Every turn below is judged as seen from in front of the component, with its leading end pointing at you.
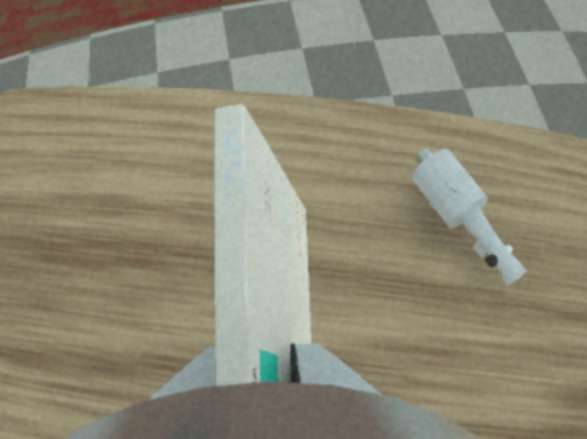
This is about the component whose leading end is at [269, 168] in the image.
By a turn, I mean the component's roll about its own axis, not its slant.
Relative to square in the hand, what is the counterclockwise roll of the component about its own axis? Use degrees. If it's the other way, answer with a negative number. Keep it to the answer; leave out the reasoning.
-14
